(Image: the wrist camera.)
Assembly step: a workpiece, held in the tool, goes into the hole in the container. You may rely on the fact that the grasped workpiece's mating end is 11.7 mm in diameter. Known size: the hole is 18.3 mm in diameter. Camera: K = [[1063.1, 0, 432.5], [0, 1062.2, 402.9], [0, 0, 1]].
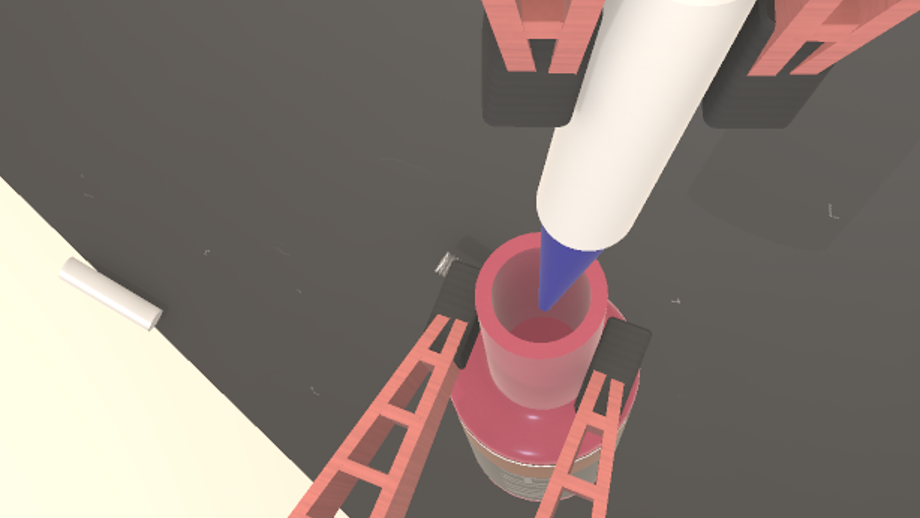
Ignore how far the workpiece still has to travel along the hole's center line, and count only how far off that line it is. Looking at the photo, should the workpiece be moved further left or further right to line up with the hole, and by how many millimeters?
Further left, 0.7 mm
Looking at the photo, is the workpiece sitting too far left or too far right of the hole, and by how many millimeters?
Too far right, 0.7 mm
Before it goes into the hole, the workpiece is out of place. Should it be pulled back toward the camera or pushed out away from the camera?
Pushed out
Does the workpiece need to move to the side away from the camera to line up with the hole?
Yes
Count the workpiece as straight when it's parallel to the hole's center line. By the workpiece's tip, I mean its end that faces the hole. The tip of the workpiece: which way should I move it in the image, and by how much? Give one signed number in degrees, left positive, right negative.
-7°
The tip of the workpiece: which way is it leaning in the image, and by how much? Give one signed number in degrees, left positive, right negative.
7°
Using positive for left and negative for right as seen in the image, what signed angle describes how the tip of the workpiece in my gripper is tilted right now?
7°
